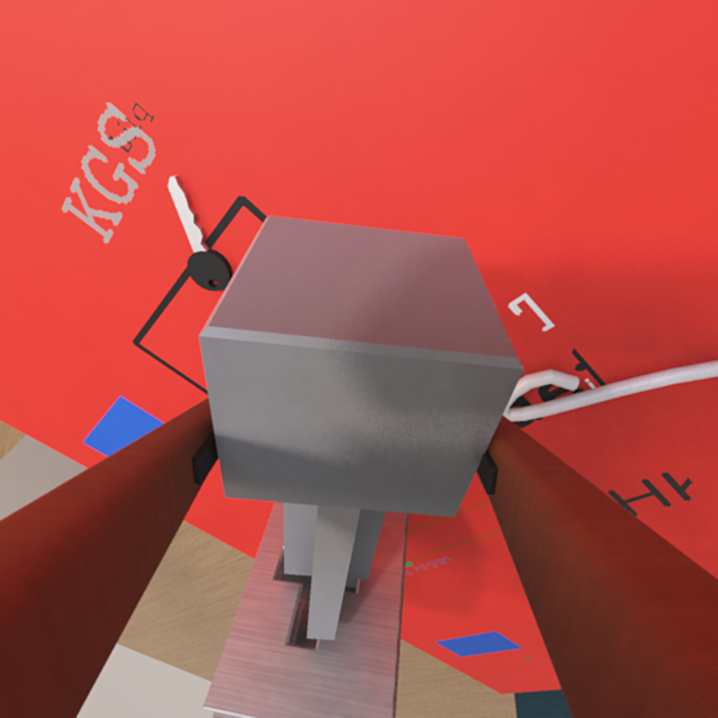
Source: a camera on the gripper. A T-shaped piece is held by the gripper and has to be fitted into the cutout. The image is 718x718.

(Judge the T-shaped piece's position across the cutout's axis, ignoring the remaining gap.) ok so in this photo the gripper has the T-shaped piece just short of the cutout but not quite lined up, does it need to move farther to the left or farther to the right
farther to the left
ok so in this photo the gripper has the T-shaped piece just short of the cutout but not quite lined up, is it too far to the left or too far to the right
too far to the right
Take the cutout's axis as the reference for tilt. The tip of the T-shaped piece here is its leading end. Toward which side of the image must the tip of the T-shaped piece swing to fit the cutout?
Right
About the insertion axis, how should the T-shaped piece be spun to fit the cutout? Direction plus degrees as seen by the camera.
CW 7°
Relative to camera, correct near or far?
Far
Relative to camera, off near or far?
Near
